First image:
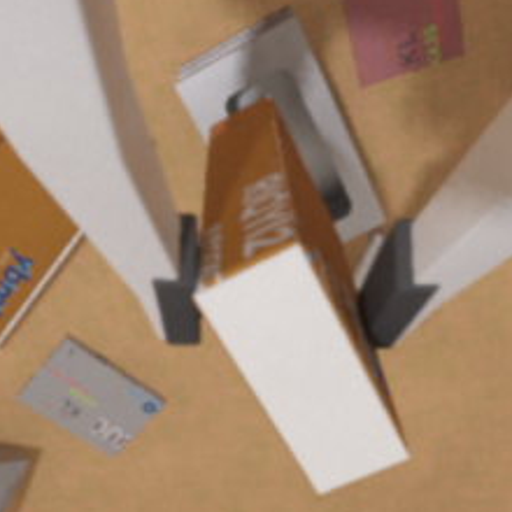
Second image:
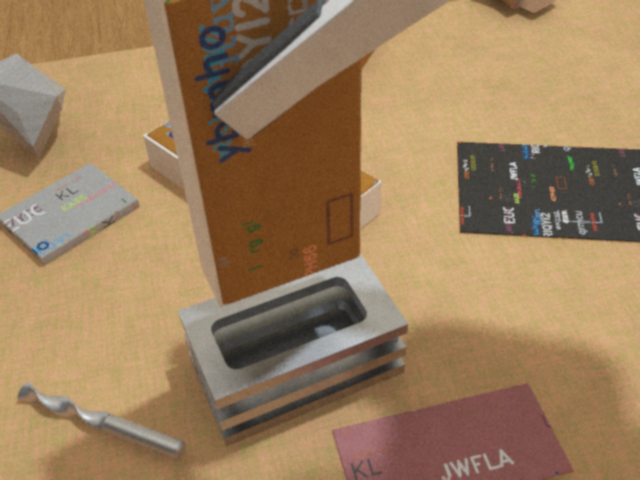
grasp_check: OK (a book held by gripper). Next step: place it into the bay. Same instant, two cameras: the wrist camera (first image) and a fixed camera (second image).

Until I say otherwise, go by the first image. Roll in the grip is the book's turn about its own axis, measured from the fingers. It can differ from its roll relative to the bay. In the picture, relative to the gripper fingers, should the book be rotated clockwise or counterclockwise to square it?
It should be rotated clockwise.
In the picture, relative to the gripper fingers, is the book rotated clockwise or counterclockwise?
It's rotated counterclockwise.
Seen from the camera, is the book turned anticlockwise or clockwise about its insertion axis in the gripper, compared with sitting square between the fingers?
Anticlockwise
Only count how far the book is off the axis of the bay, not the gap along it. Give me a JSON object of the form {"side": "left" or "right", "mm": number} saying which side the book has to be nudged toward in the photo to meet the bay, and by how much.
{"side": "right", "mm": 6.7}
